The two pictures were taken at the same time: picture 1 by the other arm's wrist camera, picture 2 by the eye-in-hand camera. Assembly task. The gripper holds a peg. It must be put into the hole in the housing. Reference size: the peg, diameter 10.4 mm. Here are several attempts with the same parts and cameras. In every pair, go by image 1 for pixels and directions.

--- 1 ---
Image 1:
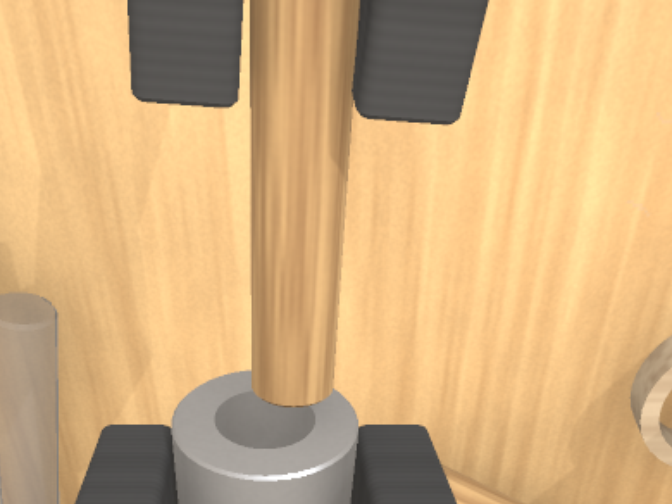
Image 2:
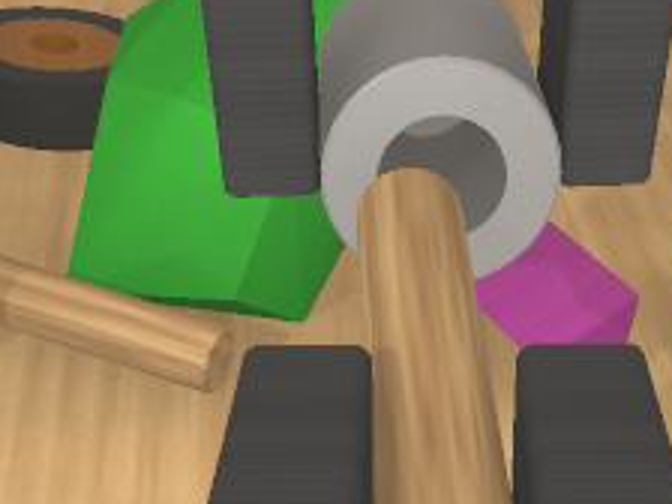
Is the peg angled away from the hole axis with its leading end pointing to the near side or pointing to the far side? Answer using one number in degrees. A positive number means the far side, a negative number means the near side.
-5

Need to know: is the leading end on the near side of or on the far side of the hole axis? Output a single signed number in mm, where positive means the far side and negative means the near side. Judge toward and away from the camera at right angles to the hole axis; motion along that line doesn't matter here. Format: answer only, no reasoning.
2.2

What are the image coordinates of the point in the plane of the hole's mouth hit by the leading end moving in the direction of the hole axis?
(291, 408)

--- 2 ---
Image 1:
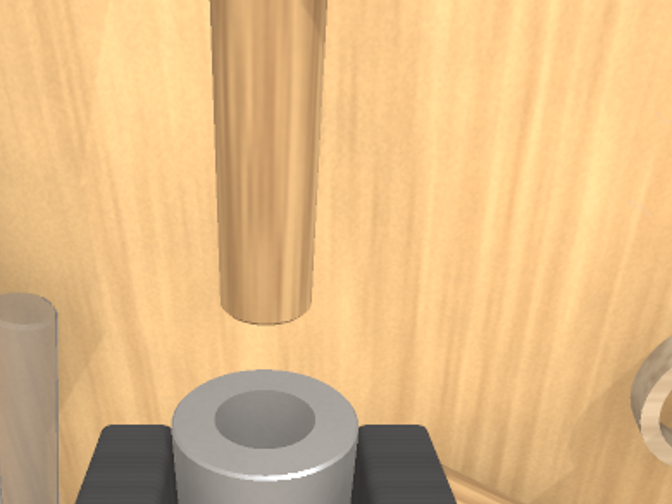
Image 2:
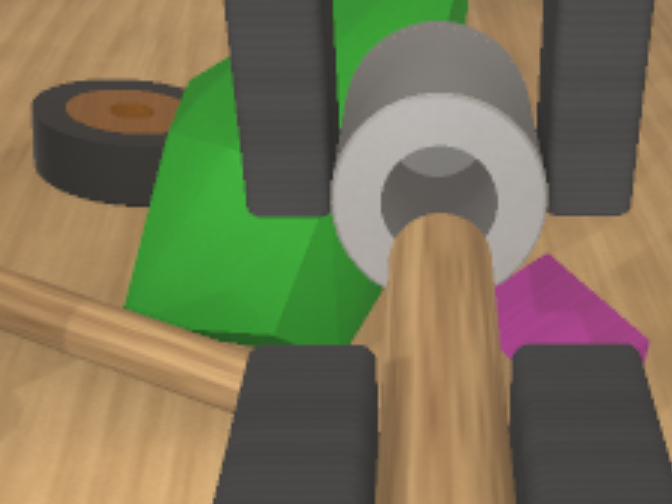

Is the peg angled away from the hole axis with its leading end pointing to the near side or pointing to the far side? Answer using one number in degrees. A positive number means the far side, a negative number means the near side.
0

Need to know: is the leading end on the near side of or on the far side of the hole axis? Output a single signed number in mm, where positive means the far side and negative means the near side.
0.0

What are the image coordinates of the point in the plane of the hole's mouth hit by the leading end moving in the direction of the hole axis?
(264, 418)

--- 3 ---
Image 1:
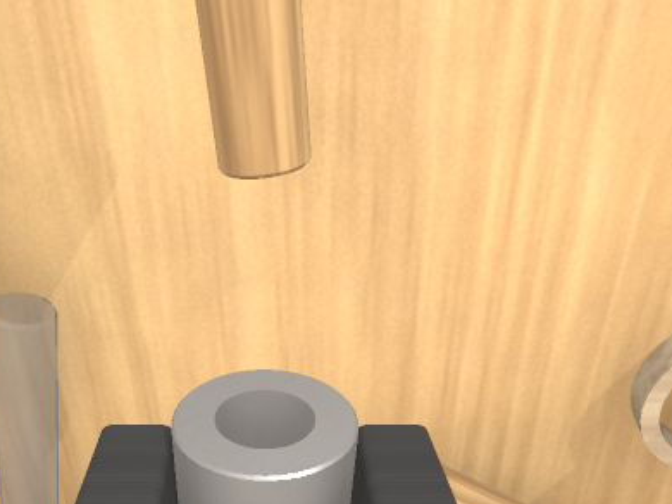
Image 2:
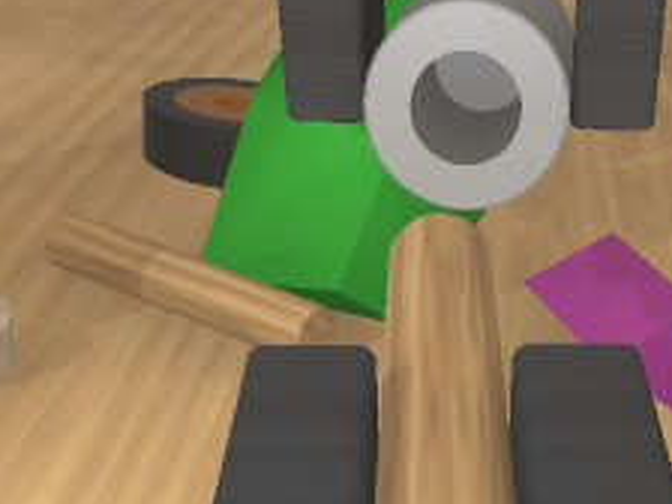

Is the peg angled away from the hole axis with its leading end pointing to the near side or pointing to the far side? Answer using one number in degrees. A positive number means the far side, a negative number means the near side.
-4

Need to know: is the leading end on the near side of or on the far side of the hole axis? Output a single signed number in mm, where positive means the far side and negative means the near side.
8.4

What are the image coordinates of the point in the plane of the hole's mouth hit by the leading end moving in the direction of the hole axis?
(263, 382)

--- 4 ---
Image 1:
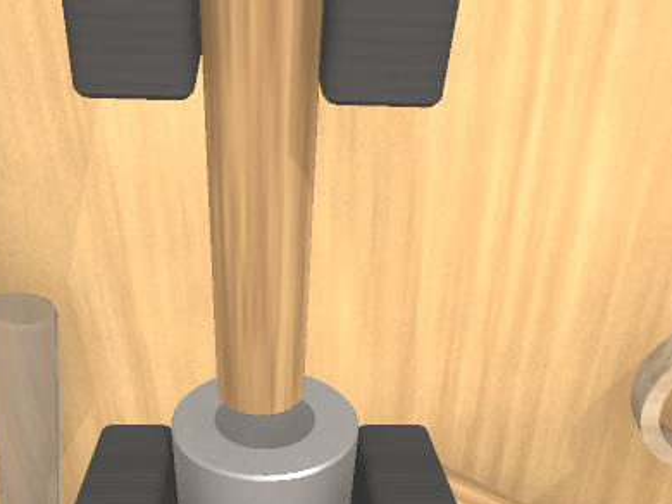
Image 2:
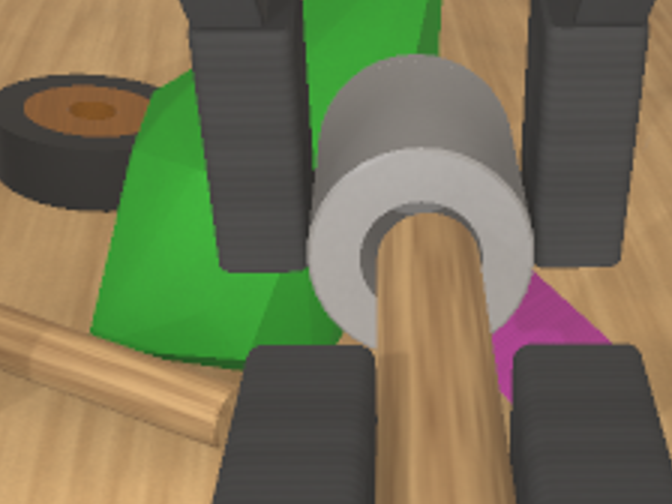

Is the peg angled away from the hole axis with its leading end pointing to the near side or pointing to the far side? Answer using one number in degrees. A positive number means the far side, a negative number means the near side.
2

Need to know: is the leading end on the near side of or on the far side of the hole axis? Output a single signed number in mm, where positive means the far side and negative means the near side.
-2.6

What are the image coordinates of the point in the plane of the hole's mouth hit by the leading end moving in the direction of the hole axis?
(260, 430)

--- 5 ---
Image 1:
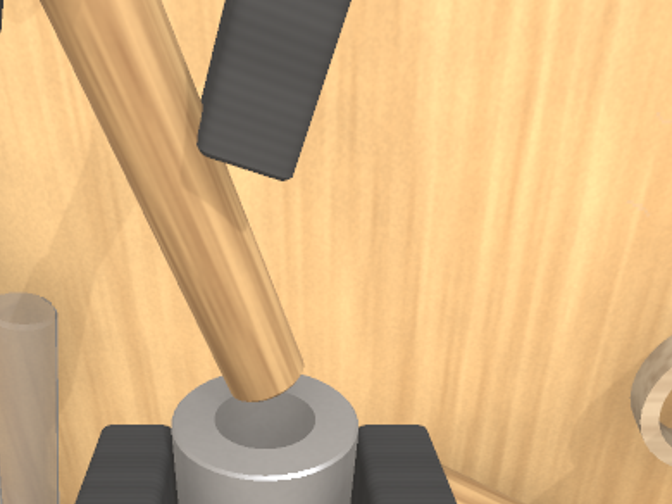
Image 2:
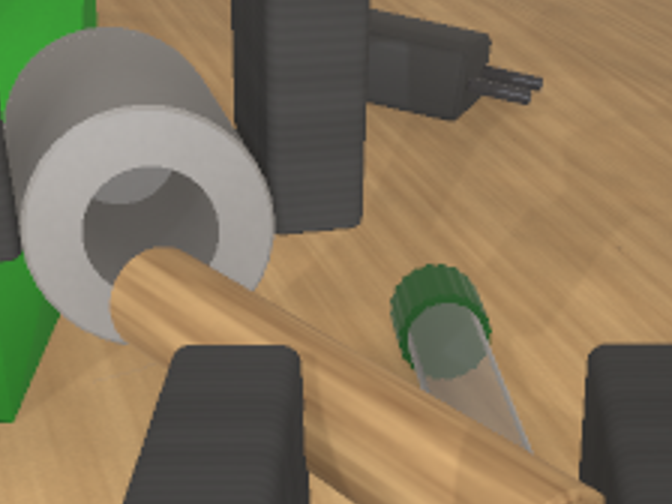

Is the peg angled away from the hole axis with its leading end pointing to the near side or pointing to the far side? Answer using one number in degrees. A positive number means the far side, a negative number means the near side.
1

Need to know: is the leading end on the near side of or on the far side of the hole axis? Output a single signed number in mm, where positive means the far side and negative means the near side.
5.6

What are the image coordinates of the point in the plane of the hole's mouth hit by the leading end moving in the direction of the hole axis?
(267, 393)

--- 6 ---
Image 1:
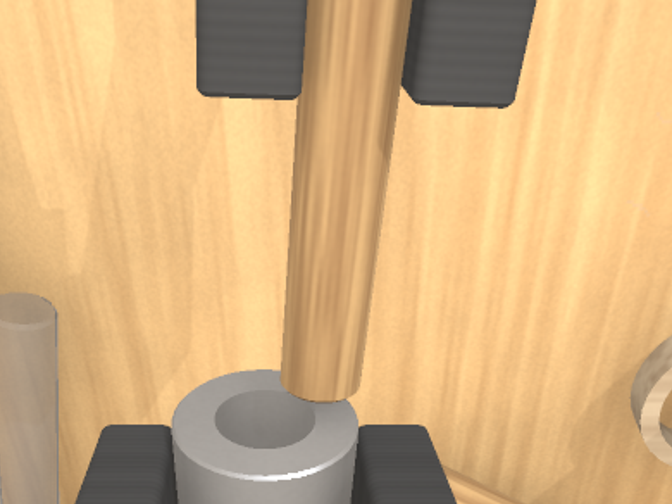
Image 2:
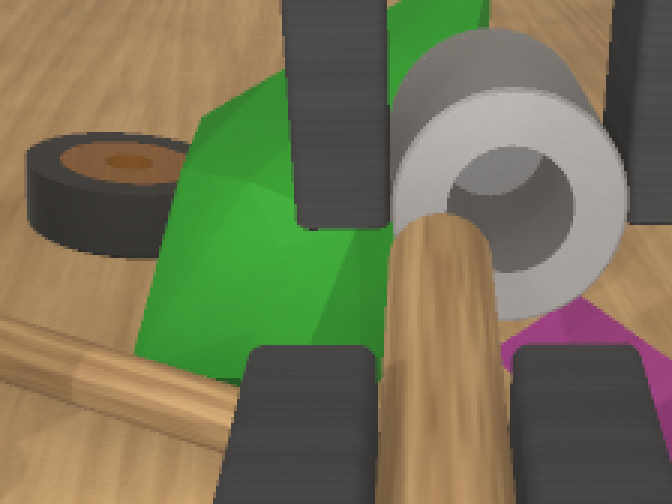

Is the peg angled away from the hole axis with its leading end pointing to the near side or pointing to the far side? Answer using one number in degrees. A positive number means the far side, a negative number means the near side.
-4

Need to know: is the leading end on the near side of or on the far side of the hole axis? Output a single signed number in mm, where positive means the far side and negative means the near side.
4.7

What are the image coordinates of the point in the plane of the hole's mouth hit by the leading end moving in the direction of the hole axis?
(318, 399)
